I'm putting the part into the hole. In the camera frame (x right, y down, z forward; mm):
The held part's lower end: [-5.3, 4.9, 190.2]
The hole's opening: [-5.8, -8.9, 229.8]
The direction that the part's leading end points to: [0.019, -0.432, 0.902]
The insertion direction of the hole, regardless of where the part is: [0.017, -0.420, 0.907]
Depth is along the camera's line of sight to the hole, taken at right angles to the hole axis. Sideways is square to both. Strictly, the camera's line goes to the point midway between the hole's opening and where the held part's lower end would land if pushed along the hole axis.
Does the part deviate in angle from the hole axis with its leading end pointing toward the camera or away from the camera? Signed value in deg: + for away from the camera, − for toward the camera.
-1

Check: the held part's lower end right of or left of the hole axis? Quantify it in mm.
right, 1 mm

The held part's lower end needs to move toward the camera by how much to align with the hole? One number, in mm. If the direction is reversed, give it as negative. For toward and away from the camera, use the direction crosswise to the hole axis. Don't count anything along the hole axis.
-4
